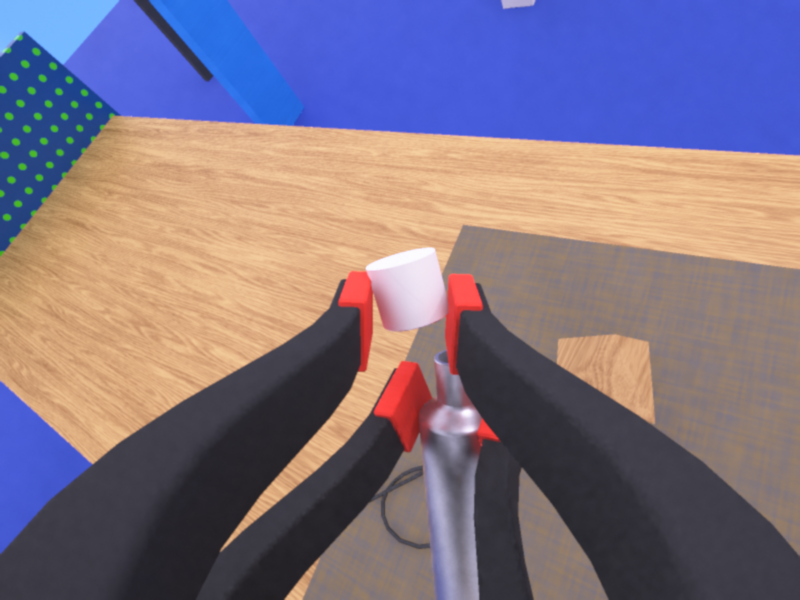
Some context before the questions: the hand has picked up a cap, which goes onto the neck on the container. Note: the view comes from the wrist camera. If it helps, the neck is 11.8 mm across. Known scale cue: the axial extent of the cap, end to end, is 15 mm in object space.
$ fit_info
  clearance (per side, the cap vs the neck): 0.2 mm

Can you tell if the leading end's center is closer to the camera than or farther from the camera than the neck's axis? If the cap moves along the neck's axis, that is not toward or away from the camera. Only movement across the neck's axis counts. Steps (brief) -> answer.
Leading end at (416, 318), neck at (456, 356)
Gap along the axis ≈ 13.5 mm
Pushed straight on, it lands at (421, 369)
Its miss has a component of 10.4 px closer to the camera
Scale that way ≈ 1.55 px/mm
Offset = 10.4 / 1.55 = 6.7 mm
Answer: Closer
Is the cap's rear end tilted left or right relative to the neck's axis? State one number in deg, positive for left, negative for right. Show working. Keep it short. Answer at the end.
Leading end at (416, 318)
10 mm back along its center line: (406, 279)
If it were straight, that would be at (413, 278)
The difference has a component of 7.3 px left
At about 4.18 px/mm, that's 7.3 / 4.18 = 1.7 mm
Its rear end leans asin(1.7 / 10) = 10° that way, so its leading end points right
Answer: +10
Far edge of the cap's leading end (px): (417, 308)
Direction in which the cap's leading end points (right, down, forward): [0.26, 0.94, 0.23]
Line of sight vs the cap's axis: 73°
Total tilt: 10°
